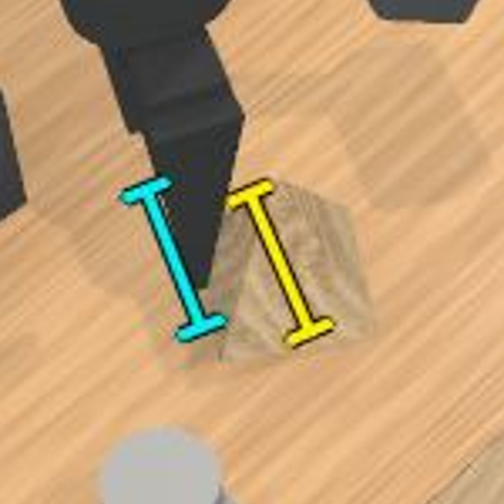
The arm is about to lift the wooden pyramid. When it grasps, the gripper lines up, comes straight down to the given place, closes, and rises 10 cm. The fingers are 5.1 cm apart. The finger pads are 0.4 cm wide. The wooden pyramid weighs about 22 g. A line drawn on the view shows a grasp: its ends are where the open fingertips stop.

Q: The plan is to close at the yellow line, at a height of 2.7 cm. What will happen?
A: It's held firmly, and lifts cleanly.
